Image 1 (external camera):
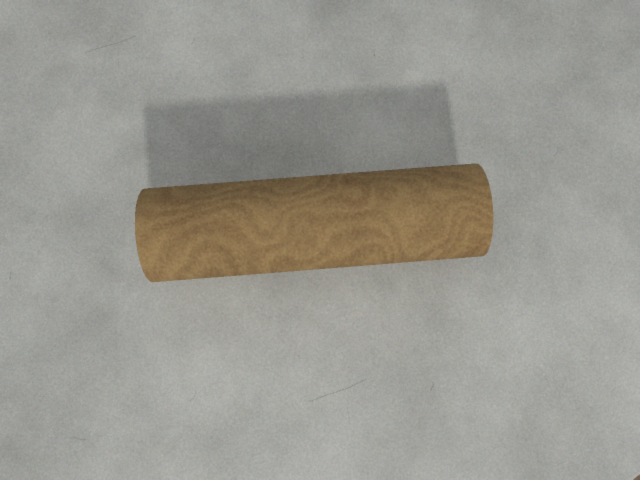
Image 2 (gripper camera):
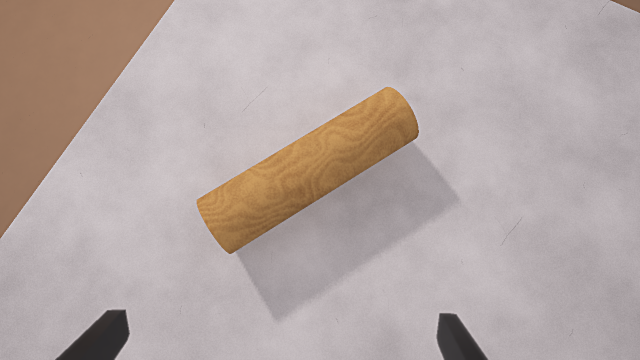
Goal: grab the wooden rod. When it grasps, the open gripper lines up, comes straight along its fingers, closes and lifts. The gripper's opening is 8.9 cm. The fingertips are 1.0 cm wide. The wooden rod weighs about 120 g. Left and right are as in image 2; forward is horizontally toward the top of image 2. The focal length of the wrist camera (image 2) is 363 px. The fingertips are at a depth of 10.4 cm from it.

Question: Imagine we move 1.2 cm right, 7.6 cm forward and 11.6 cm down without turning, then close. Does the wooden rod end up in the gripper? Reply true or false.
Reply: false

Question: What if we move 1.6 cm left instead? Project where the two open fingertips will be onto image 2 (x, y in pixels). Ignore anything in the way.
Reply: (72, 321) and (382, 325)

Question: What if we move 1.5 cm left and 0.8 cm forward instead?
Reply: (80, 293) and (385, 297)

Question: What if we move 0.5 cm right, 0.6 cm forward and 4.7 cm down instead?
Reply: (199, 288) and (412, 291)

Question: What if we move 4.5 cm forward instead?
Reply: (144, 170) and (427, 174)
